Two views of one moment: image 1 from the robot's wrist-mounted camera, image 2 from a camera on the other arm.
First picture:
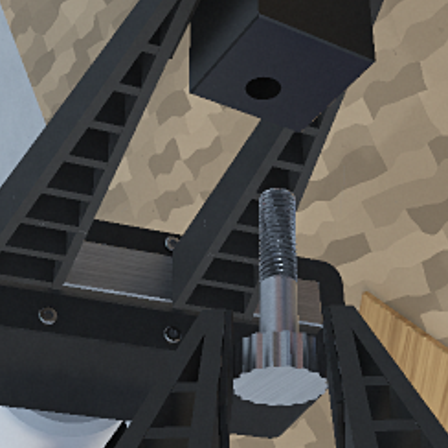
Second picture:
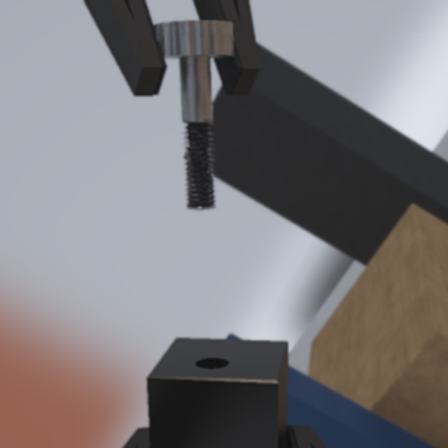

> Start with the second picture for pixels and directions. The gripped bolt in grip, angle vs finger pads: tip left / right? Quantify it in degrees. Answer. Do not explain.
right, 1 degree
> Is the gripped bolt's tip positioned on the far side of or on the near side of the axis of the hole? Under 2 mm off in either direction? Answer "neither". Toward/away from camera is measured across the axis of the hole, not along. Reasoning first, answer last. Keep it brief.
The second picture: tip at (201, 207), hole at (212, 363)
The first picture: tip at (277, 197), hole at (263, 88)
Let g be the gap along the axis, d the offset away from the second picture's camera, and s the offset to the right in the second picture
s ≈ -1.4 mm
In the second picture it looks 30.3 mm out along the axis: 0.94 g + 0.33 d = 30.3
In the first picture it looks 17.8 mm out along the axis: 0.78 g - 0.58 d + 0.24 s = 17.8
Solving: g = 29.4 mm, d = 8.2 mm
Final answer: far side
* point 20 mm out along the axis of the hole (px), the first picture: (266, 178)
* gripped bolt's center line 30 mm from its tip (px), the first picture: (279, 366)
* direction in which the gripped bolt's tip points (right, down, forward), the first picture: [-0.01, -0.83, 0.56]
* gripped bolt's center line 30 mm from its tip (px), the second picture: (194, 42)
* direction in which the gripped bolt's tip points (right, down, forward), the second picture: [0.03, 0.95, 0.31]
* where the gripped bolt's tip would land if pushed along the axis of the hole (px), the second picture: (204, 350)
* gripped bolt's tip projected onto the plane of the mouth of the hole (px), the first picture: (272, 60)
